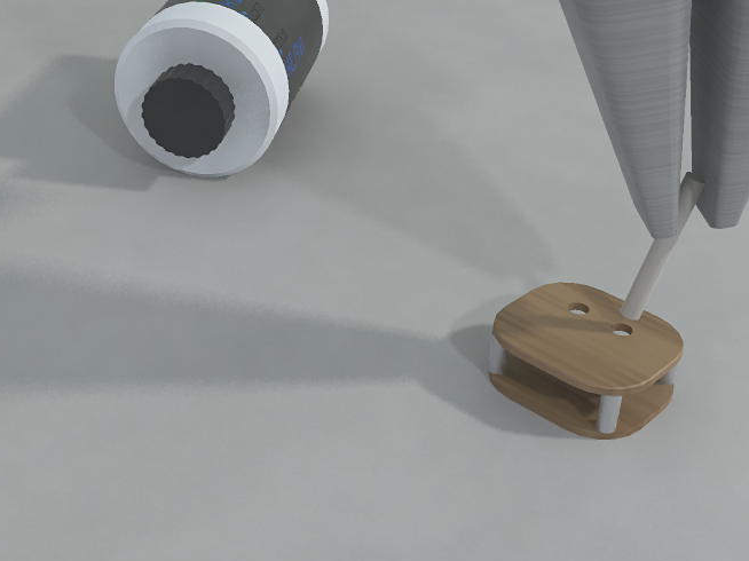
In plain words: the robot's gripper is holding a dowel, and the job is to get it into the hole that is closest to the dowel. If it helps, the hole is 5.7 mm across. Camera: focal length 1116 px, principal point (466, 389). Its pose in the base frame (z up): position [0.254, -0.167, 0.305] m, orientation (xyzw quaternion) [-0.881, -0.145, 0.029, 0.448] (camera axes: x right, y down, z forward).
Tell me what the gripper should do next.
Swing the dowel's top 13 degrees to the left and 6 degrees toward the viewer, pivoting on its tip. Move the dowel 1.2 mm to the left and 0.5 mm toward the viewer. Then push it straight in.
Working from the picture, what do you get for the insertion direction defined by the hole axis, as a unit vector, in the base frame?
[0.00, 0.00, -1.00]
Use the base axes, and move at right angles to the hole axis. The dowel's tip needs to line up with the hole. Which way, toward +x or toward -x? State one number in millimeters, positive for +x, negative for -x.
-1.1
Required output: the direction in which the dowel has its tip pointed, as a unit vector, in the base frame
[-0.22, -0.12, -0.97]
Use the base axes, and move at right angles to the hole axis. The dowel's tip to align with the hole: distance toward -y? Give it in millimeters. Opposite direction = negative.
0.6
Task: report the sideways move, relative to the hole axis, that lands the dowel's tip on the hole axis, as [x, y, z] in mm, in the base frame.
[-1.1, -0.6, 0.0]
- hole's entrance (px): (621, 329)
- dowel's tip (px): (629, 314)
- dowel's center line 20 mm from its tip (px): (662, 247)
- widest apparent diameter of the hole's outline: 22 px
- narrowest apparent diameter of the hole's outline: 12 px
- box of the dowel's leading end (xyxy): [620, 308, 639, 320]
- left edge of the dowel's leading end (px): (620, 310)
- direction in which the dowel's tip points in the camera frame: [-0.32, 0.79, 0.53]
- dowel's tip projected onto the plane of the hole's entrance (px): (626, 329)
